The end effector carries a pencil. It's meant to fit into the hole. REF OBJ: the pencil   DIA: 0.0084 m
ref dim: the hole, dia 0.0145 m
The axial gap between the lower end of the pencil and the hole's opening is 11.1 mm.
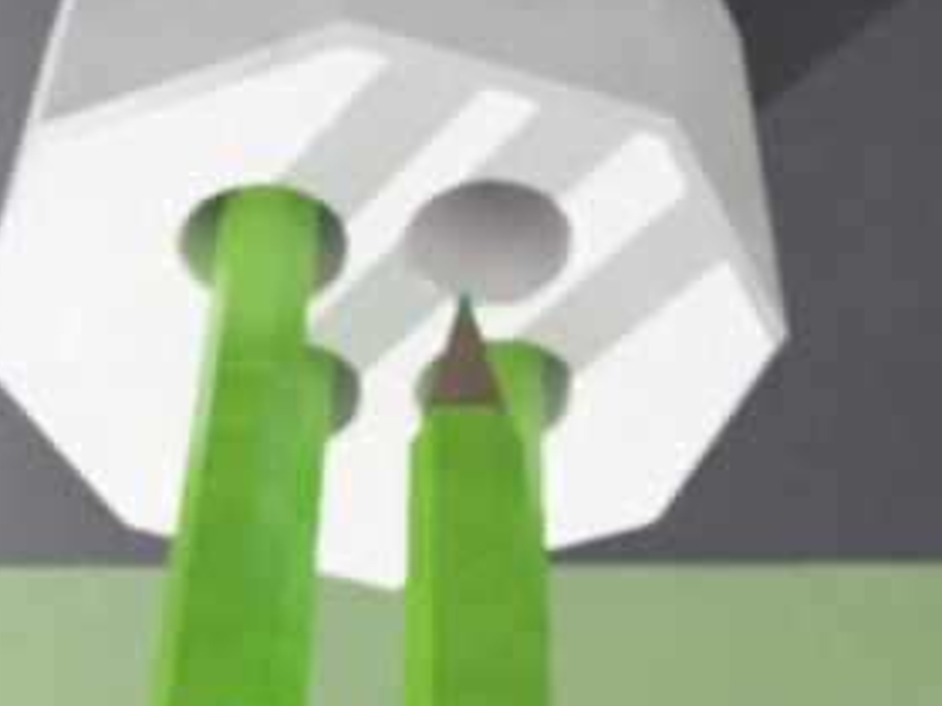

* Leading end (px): (464, 297)
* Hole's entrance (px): (490, 246)
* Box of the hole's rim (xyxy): [405, 184, 576, 304]
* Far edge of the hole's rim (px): (490, 305)
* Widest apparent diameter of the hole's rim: 172 px
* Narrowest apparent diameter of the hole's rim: 121 px
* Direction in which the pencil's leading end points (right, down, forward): [0.02, -0.58, 0.82]
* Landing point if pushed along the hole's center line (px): (465, 196)
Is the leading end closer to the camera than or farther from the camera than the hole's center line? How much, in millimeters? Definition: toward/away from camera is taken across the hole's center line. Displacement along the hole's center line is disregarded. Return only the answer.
5.8 mm closer
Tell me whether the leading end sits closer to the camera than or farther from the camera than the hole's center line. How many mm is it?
5.8 mm closer
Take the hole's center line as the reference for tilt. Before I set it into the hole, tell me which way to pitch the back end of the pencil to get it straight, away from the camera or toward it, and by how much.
Away from the camera by 3°
